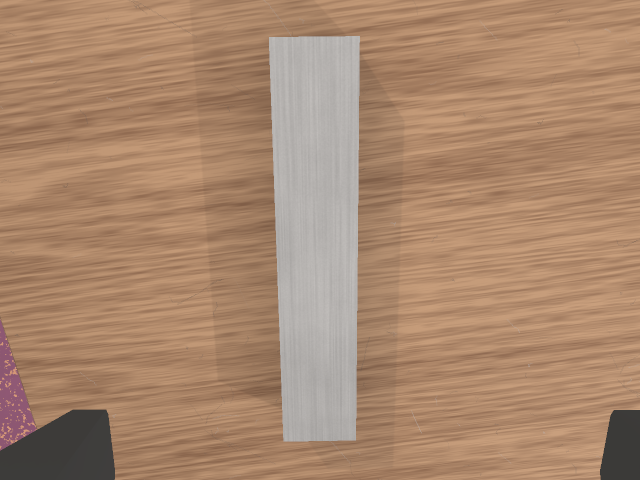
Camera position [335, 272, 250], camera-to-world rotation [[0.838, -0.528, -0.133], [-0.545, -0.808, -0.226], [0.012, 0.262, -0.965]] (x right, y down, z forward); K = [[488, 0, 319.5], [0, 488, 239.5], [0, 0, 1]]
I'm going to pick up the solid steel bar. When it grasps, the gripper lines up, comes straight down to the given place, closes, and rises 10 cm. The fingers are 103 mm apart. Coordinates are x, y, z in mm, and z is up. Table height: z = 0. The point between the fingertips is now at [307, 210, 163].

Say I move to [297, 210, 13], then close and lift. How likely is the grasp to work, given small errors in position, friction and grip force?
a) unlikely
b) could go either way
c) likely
b

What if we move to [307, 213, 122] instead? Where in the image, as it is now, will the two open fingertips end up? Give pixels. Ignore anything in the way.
[166, 340] and [522, 341]
